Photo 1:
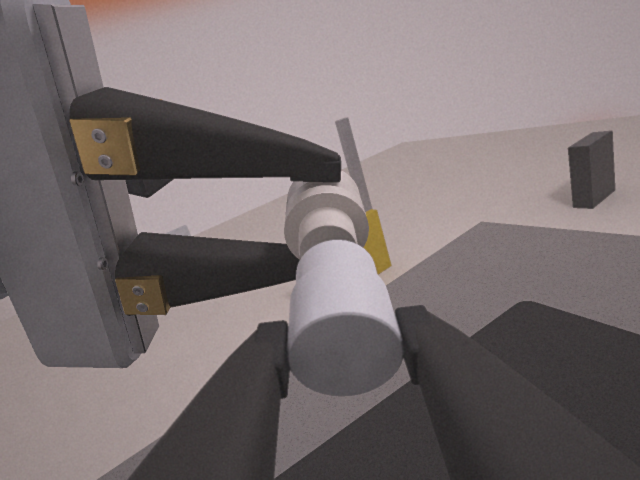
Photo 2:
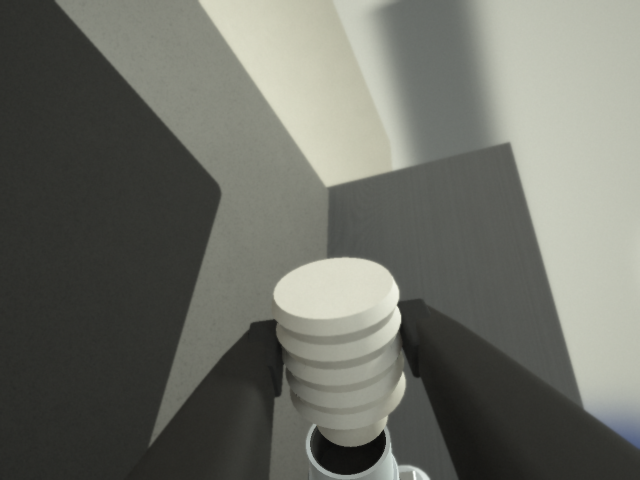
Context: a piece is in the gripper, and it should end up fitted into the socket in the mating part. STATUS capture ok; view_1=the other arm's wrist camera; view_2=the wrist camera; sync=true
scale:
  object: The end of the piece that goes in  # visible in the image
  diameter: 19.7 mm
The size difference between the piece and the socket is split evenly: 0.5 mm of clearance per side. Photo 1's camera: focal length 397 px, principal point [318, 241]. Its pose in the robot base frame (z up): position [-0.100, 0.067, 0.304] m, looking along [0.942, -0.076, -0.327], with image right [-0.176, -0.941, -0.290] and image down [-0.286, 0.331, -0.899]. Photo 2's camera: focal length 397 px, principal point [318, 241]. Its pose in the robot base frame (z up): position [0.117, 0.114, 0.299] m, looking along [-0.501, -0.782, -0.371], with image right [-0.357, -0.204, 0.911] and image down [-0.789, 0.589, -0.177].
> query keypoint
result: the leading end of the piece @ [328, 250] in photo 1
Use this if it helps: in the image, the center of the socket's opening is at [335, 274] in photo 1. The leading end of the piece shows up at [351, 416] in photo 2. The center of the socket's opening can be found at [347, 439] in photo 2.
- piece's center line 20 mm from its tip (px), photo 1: [325, 222]
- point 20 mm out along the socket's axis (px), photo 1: [332, 241]
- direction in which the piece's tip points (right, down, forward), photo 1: [0.03, 0.50, -0.86]
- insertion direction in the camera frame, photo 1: [0.03, 0.50, -0.86]
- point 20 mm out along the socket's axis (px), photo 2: [339, 386]
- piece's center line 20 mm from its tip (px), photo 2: [343, 358]
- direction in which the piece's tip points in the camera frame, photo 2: [0.14, 0.91, 0.39]
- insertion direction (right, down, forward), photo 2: [0.14, 0.91, 0.39]
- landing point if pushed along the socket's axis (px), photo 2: [355, 444]
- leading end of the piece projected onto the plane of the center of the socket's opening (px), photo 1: [330, 268]
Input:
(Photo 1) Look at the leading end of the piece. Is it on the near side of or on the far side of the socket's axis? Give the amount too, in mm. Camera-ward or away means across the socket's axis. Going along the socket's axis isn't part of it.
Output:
2.3 mm to the near side
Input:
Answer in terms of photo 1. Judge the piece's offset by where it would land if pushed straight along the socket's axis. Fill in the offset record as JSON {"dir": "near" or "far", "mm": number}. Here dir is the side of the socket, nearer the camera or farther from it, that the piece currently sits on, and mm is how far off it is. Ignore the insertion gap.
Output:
{"dir": "near", "mm": 2.3}
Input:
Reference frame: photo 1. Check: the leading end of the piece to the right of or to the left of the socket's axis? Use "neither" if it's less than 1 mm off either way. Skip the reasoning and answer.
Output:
left
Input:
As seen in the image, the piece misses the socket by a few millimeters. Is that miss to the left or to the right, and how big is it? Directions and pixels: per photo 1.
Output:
To the left, 1.6 mm
